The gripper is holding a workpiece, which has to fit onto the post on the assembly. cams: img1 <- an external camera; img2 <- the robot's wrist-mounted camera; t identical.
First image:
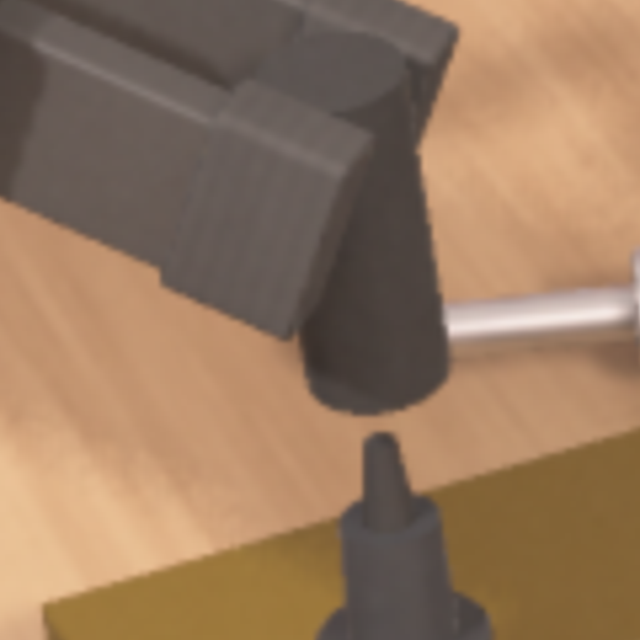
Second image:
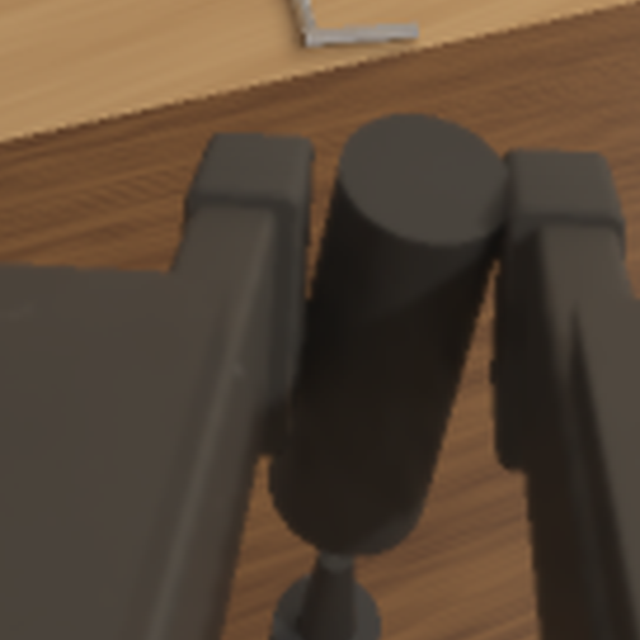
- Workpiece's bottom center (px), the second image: [346, 483]
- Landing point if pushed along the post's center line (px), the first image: [387, 441]
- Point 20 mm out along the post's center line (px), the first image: [362, 290]
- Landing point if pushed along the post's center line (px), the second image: [337, 546]

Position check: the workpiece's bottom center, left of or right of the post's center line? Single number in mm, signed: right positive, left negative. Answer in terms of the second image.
0.0
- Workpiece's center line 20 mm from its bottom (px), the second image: [383, 340]
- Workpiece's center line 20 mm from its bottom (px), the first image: [355, 228]
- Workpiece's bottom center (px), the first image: [379, 373]
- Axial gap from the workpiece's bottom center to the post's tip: 9.2 mm
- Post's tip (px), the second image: [336, 554]

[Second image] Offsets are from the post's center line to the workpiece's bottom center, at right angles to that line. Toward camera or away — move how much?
0.8 mm toward the camera.

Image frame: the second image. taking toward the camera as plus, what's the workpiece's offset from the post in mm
-0.8 mm
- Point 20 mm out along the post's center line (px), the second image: [356, 412]
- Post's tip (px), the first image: [380, 441]

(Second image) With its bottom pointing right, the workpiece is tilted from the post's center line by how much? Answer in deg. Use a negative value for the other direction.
-5

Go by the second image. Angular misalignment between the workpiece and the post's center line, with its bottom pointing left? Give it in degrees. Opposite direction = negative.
5
